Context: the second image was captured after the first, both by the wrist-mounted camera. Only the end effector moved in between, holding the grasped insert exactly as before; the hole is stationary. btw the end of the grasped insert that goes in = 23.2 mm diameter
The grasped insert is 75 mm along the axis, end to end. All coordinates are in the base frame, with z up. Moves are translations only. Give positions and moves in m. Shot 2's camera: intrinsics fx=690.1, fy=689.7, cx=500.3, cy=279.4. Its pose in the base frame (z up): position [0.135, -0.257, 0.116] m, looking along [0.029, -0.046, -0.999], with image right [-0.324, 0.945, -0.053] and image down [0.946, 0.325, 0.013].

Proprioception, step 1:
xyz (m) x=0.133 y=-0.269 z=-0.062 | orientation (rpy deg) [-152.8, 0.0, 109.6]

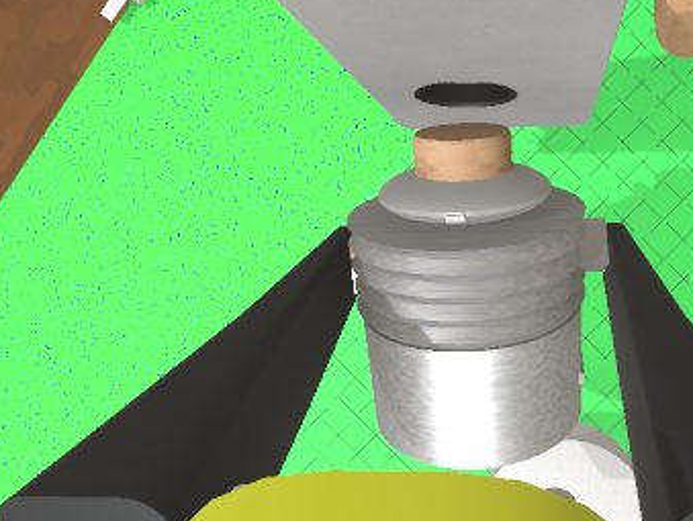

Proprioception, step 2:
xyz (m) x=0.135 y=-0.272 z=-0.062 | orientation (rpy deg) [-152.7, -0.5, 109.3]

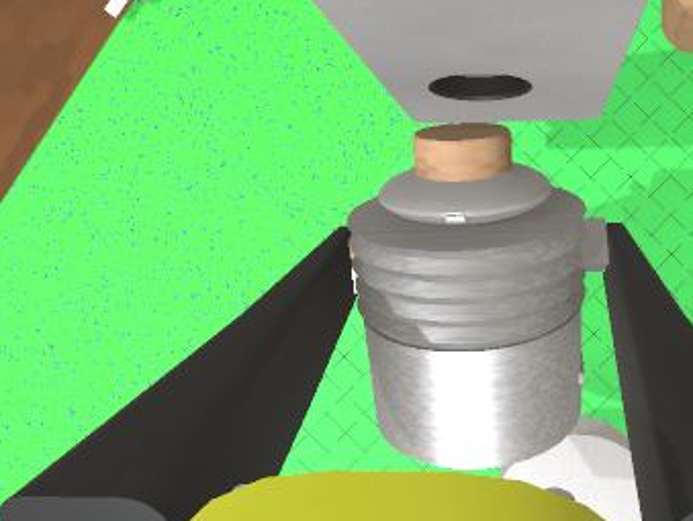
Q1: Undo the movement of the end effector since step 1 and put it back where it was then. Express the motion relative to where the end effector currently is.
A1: x=-0.002 y=0.003 z=0.000

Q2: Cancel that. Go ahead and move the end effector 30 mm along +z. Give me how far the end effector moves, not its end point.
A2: x=0.000 y=0.000 z=0.030
